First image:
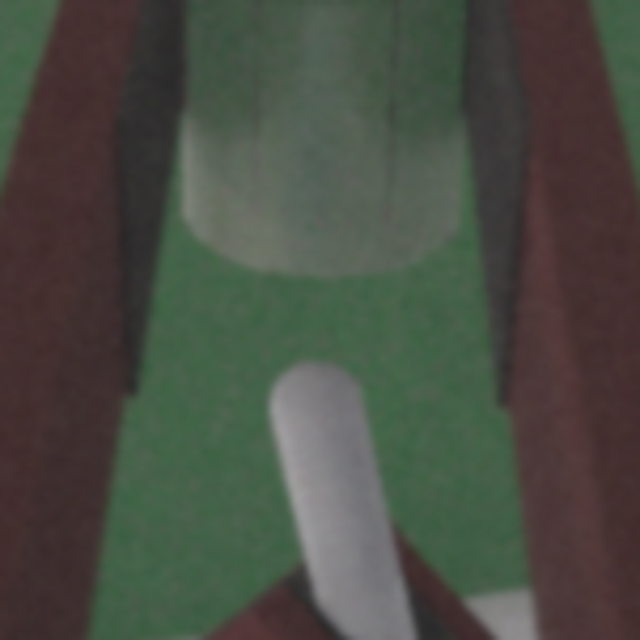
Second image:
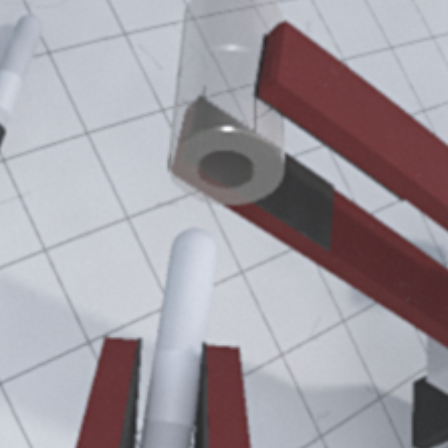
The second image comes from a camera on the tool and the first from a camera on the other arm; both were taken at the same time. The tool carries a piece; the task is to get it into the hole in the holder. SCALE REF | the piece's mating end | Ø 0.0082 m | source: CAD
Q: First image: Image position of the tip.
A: [308, 368]
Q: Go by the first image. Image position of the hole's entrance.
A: [321, 214]
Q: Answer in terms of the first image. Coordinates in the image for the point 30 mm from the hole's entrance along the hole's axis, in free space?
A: [315, 511]
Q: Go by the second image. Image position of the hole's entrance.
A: [225, 169]
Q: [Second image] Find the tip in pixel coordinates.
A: [197, 231]
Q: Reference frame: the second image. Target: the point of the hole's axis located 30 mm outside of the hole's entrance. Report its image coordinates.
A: [219, 300]
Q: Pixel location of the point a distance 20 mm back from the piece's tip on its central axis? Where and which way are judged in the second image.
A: [181, 337]
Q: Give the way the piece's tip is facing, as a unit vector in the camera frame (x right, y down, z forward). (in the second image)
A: [0.13, -0.93, 0.34]
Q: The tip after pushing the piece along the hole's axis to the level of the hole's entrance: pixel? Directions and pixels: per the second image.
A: [203, 153]
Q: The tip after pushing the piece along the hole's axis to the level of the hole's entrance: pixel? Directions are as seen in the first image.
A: [311, 182]
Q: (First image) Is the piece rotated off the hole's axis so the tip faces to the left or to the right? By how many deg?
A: Left, 12 degrees
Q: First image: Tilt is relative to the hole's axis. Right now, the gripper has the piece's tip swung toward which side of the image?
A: Left
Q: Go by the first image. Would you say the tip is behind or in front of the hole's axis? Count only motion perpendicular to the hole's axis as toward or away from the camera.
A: Behind
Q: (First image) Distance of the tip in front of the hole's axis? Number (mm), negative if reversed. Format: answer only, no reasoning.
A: -6
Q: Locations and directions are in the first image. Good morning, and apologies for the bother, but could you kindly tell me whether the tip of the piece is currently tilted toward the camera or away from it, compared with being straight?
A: Away
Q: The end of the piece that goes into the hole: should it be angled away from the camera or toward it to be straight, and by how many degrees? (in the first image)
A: Toward the camera, 3°
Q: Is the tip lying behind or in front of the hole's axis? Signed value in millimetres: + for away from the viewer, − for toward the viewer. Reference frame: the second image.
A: -4
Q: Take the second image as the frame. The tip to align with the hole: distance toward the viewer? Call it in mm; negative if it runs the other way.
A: -4
